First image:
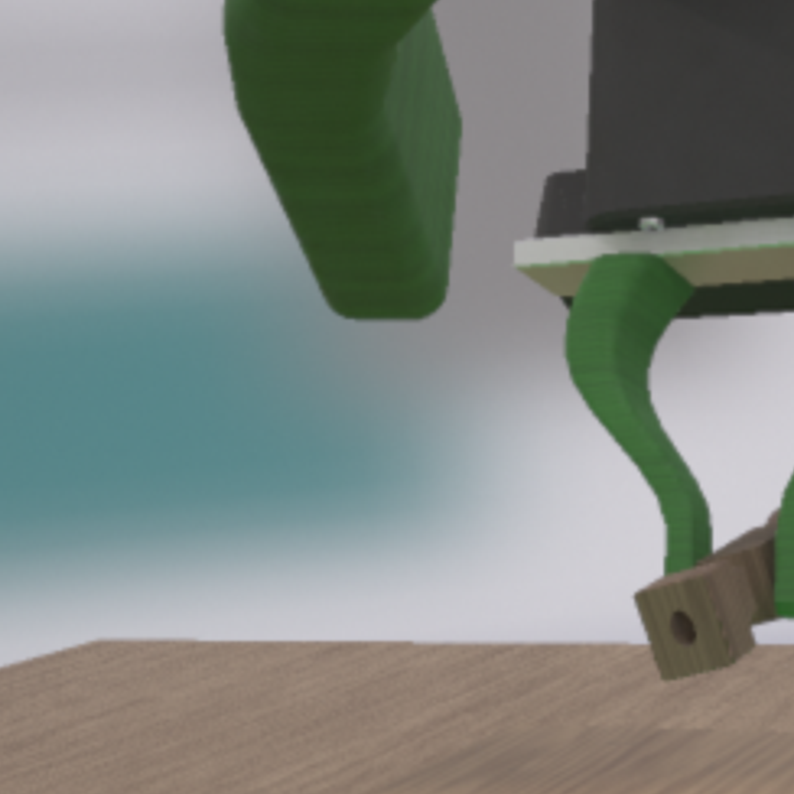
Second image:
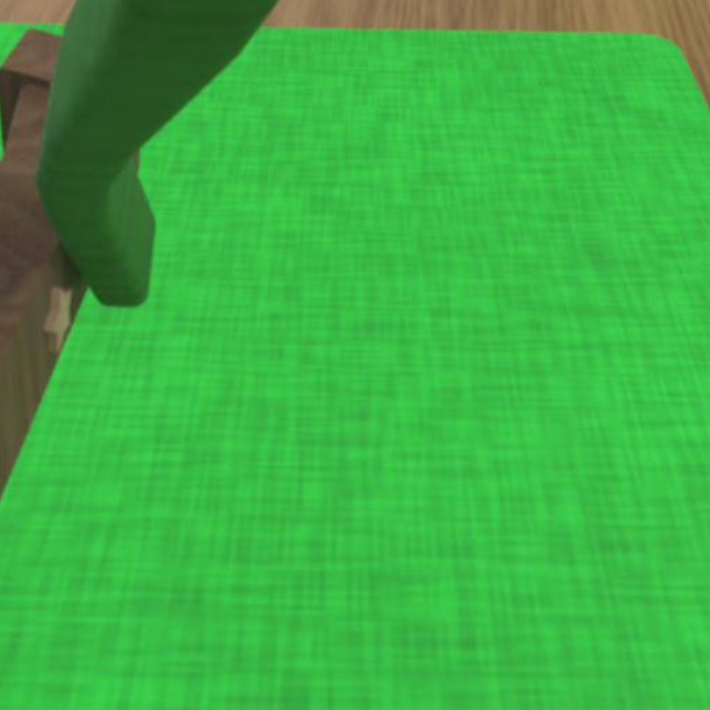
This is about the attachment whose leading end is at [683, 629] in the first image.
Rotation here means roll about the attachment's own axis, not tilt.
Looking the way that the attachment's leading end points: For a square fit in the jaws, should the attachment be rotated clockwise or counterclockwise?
Counterclockwise

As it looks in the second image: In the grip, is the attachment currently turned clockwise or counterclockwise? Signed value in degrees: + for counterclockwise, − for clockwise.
-13.4

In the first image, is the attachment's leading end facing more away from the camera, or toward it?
Toward
